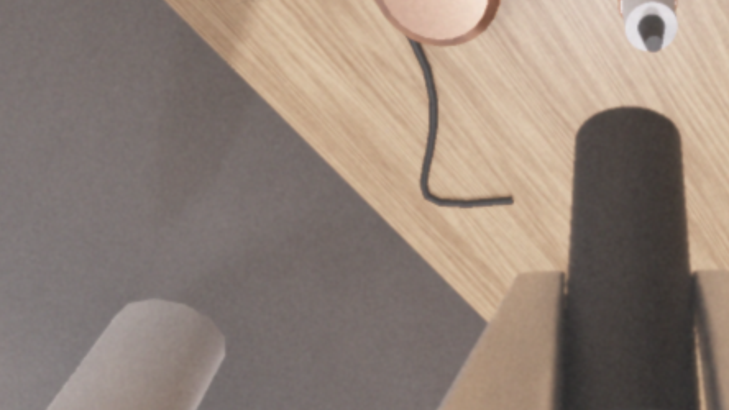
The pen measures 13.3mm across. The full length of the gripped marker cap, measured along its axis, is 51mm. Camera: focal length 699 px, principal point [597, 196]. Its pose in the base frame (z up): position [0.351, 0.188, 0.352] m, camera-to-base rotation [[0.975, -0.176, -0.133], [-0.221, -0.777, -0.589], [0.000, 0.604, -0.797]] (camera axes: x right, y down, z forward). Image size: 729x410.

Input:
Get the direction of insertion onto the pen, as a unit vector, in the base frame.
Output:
[0.00, 0.00, -1.00]

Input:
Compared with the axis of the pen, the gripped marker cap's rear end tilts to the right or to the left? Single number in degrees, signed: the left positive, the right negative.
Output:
3.1

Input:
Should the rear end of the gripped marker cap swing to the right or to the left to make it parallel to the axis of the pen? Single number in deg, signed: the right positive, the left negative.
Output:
3.1

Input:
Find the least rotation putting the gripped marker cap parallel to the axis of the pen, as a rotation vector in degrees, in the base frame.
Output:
[-14, 4, 0]

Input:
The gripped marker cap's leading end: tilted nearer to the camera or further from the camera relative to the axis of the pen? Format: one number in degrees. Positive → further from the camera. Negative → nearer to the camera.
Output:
-14.5

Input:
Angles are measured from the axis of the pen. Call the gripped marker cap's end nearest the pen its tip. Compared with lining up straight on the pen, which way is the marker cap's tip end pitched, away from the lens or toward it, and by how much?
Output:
Toward the lens, 14.5°

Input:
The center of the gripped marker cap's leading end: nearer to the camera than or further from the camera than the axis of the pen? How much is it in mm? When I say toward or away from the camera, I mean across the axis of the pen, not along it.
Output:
Nearer, 2.3 mm

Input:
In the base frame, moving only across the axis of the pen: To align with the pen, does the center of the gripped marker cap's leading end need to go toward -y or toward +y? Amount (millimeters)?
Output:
-y, 3.0 mm

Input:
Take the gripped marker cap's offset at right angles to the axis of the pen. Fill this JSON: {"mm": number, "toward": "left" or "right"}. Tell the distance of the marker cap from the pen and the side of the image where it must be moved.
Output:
{"mm": 7.0, "toward": "right"}

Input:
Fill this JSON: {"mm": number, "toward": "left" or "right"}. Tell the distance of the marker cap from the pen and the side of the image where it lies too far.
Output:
{"mm": 7.0, "toward": "left"}

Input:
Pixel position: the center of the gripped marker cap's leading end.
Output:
[628, 142]

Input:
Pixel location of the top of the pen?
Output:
[653, 44]

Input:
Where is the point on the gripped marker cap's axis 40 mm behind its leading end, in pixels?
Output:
[629, 358]

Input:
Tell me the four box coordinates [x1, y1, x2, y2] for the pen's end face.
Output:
[644, 36, 662, 52]

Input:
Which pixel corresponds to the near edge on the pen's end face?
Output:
[653, 36]

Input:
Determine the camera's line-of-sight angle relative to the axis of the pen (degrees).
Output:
25.2°

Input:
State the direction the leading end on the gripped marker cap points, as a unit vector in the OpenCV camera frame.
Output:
[0.02, -0.79, 0.62]

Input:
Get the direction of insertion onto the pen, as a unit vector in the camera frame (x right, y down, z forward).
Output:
[0.00, -0.60, 0.80]

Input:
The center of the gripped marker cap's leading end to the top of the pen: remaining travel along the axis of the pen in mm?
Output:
42.4 mm

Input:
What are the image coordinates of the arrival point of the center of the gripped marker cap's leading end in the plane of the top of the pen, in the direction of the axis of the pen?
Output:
[621, 38]

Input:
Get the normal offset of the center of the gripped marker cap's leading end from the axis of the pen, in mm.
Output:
7.4 mm
